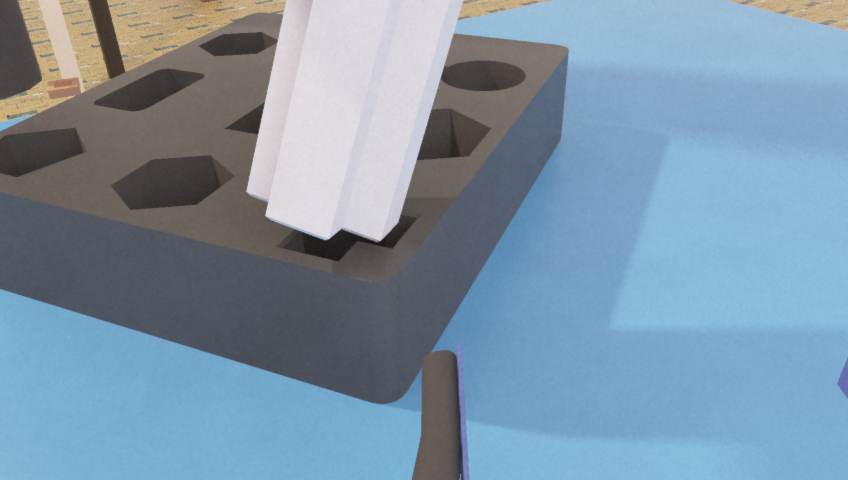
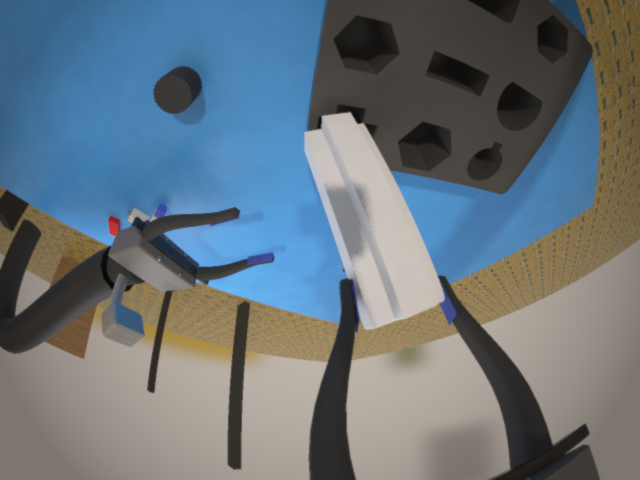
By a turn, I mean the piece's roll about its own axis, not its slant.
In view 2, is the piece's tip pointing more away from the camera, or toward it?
Away
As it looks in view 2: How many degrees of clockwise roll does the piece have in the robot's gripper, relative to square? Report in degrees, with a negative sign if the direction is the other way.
2.4
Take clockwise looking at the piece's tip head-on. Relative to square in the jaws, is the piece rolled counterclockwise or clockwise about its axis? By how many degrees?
2.4° counterclockwise
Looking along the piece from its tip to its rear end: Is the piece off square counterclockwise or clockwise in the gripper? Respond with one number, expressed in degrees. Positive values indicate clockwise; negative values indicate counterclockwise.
-2.4
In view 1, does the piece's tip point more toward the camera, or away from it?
Away
